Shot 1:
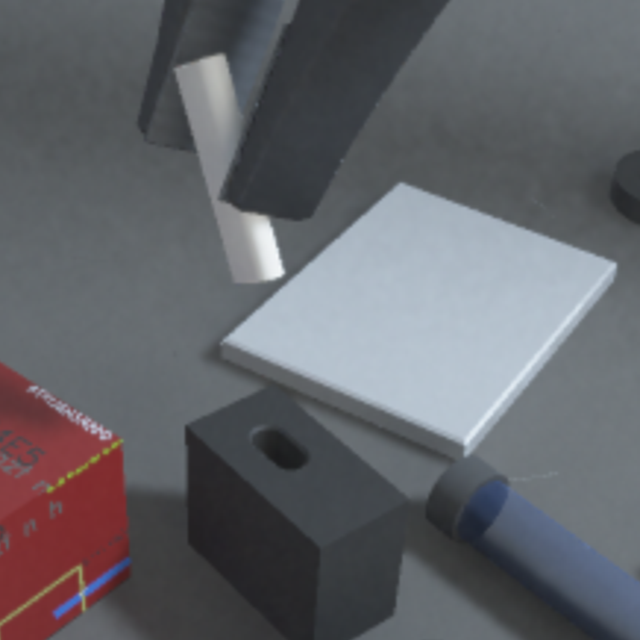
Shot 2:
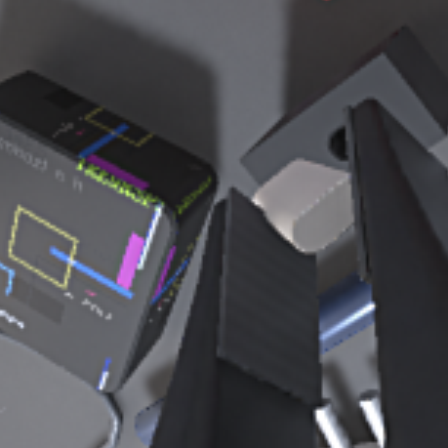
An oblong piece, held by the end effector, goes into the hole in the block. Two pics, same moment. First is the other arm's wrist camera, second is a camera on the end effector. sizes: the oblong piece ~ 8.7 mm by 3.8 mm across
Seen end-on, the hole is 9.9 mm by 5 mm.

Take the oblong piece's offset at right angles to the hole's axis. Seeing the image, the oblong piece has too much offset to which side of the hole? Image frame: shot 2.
The left
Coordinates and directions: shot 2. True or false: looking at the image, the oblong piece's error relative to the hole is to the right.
False
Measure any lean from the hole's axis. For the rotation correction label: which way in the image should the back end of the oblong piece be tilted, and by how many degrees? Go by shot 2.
Left, 26°
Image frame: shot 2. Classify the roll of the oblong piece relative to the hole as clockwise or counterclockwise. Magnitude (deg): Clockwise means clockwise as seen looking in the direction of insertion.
clockwise, 1°
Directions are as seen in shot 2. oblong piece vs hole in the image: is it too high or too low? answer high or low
high
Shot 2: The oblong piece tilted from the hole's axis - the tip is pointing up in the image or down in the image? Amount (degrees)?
down, 18°
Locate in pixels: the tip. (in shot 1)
(259, 279)
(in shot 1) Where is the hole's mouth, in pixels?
(279, 447)
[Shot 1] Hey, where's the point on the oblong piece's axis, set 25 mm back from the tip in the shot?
(202, 74)
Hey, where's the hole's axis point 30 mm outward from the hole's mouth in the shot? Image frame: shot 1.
(286, 269)
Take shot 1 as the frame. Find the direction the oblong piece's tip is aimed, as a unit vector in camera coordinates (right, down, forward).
[0.25, 0.90, 0.36]
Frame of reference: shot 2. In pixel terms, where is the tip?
(284, 187)
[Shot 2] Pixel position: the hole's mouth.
(356, 136)
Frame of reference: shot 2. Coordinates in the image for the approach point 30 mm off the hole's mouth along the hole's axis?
(306, 215)
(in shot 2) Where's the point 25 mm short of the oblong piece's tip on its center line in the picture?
(329, 212)
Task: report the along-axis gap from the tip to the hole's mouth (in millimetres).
30.2 mm
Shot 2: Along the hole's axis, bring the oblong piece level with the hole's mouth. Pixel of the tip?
(340, 114)
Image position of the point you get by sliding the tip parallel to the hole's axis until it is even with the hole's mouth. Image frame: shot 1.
(254, 458)
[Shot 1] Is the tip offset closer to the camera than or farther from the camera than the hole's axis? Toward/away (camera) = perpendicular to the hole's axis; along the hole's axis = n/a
closer
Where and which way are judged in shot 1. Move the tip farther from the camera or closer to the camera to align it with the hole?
farther
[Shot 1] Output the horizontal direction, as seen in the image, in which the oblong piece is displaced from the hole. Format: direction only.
left
